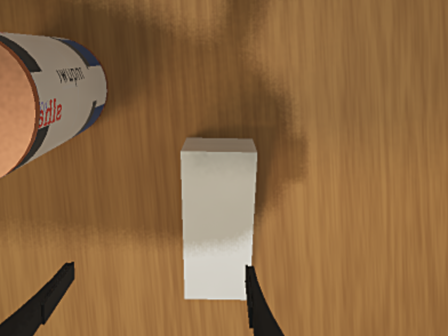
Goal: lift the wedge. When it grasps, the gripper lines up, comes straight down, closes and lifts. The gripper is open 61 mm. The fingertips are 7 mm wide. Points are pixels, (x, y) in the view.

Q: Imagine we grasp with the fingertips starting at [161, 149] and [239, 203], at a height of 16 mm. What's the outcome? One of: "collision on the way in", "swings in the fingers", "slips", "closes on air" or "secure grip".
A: collision on the way in
